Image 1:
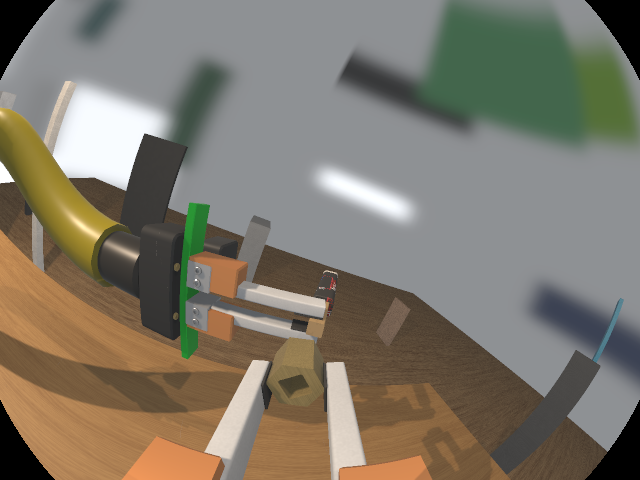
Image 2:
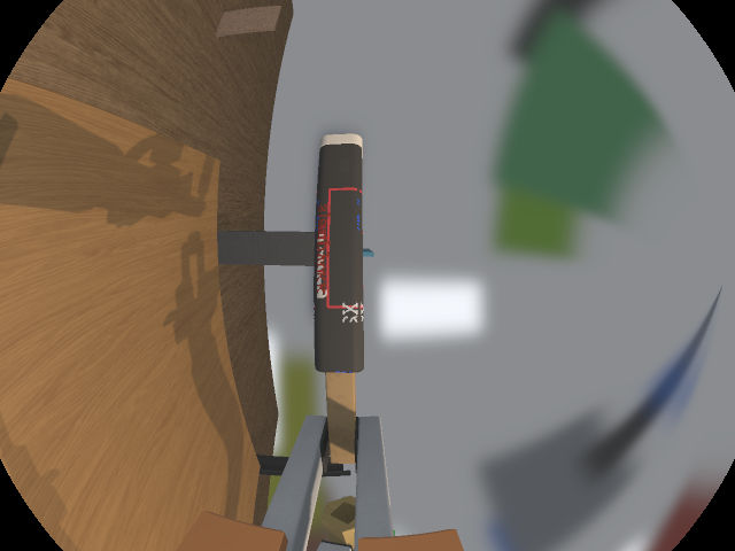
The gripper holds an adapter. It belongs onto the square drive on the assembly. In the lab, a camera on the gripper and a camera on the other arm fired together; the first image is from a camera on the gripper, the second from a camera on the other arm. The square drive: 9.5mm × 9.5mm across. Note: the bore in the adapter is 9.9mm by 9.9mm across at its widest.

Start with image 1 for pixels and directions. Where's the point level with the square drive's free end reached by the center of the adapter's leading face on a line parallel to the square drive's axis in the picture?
[309, 328]
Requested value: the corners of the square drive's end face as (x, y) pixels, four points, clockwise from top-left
[308, 320], [324, 324], [321, 338], [305, 334]
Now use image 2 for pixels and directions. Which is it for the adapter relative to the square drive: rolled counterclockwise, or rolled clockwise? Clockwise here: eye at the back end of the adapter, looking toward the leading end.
counterclockwise
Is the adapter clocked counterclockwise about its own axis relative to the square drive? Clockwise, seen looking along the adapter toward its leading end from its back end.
yes
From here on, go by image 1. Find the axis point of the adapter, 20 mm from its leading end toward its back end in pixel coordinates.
[296, 380]
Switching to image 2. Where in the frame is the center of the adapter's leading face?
[346, 512]
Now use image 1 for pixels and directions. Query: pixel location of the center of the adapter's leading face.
[299, 356]
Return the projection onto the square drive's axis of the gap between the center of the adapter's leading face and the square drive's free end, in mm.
29.1 mm
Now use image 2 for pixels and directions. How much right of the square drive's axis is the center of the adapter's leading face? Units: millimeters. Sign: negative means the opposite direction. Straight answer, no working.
-0.6
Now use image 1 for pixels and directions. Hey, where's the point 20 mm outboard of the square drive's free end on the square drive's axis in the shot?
[309, 347]
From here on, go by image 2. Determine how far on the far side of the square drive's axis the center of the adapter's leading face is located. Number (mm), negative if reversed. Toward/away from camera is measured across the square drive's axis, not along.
-3.1
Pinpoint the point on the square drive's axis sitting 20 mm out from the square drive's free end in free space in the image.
[346, 493]
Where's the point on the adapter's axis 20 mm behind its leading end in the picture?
[353, 535]
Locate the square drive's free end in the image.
[344, 456]
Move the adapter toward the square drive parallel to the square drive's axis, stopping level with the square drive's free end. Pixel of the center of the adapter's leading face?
[342, 461]
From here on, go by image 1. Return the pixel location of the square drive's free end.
[315, 329]
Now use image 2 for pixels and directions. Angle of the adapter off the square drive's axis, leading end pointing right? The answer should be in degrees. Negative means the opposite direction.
-6.4
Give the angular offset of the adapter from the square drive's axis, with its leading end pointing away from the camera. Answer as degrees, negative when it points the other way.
-5.4
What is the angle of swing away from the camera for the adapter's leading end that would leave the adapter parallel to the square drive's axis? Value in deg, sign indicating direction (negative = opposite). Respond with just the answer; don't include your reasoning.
5.4
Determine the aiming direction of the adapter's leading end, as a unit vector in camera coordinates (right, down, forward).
[-0.11, -0.99, 0.01]
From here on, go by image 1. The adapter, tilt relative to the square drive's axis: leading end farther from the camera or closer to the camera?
farther
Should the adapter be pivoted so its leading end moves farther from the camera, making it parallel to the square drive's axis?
no
